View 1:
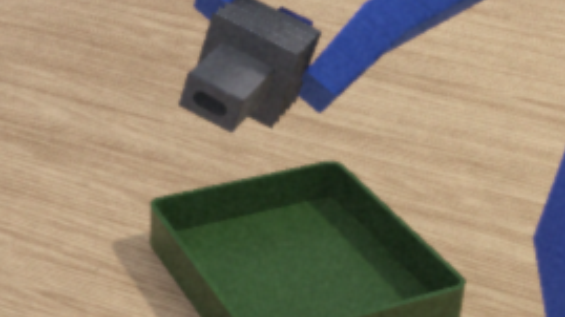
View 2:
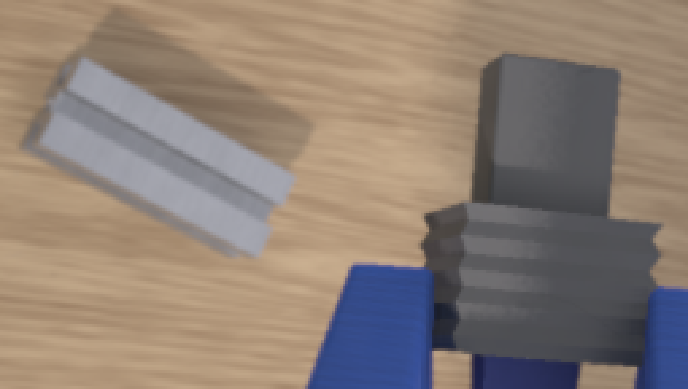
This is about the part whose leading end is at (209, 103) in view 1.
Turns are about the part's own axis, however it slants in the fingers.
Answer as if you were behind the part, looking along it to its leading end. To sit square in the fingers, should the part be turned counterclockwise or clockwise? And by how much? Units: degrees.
Counterclockwise, 16 degrees
